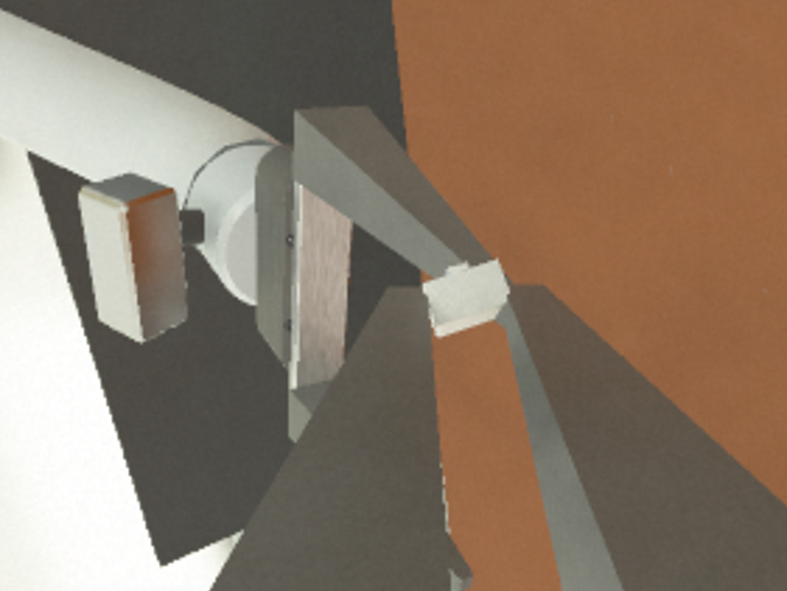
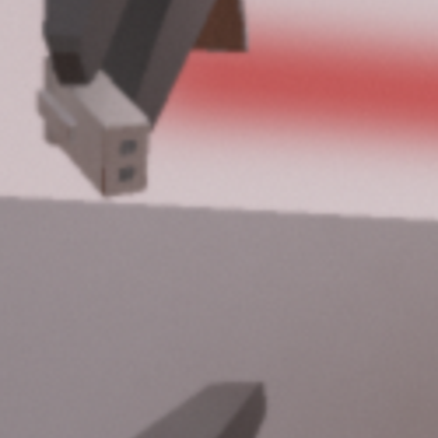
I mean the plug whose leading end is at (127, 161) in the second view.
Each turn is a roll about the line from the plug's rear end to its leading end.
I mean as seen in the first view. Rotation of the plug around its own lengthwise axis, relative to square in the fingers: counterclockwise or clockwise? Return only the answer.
Counterclockwise
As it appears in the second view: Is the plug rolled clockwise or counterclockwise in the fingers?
Clockwise
